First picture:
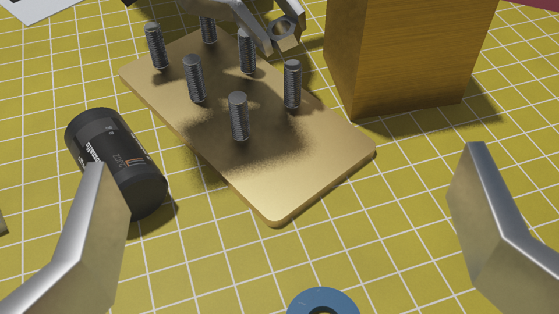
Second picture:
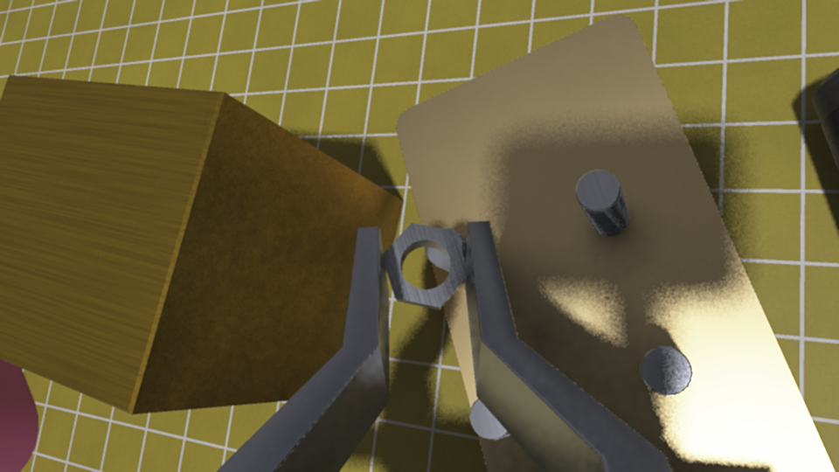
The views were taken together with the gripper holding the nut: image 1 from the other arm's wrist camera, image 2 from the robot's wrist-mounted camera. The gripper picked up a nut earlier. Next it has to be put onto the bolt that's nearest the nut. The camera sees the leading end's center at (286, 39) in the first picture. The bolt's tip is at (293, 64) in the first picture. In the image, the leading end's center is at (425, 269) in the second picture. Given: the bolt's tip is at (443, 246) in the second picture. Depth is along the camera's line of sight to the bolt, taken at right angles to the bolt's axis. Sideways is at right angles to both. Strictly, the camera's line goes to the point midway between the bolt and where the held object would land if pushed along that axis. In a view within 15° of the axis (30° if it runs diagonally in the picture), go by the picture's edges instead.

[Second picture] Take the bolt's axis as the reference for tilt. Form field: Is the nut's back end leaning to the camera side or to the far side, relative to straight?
The back end leans 20° to the camera side.

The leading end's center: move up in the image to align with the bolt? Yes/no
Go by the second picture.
Yes

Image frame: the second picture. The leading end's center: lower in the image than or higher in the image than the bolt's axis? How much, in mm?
6 mm lower

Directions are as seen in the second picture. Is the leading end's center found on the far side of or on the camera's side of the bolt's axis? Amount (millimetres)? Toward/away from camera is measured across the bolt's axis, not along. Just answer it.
3 mm to the camera's side

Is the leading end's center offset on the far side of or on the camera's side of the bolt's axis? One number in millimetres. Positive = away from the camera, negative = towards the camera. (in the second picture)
-3

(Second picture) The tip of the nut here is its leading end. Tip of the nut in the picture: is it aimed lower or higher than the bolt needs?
lower

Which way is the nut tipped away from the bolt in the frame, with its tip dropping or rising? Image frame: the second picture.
dropping
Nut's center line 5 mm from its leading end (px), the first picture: (283, 32)
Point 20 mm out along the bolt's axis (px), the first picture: (293, 33)
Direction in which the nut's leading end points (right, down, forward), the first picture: [0.35, 0.49, 0.80]
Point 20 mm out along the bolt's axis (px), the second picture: (409, 229)
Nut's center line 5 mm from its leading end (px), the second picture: (425, 266)
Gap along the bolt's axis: 12 mm
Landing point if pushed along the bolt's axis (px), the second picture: (444, 277)
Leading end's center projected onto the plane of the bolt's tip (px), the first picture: (286, 57)
